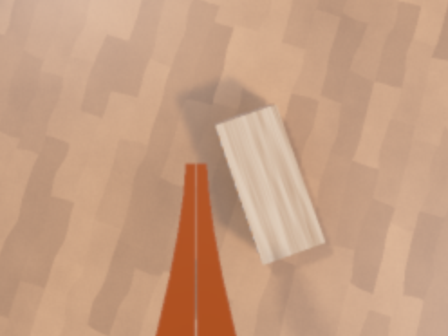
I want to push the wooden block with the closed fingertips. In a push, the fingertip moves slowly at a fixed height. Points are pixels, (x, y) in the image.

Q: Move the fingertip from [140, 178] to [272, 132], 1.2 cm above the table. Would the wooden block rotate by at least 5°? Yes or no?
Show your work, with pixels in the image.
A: In the image, it goes mostly right.
The center of mass is at [266, 179].
The push's line passes above the center of mass.
Pushing right, above the center of mass, turns it clockwise.
Answer: Yes
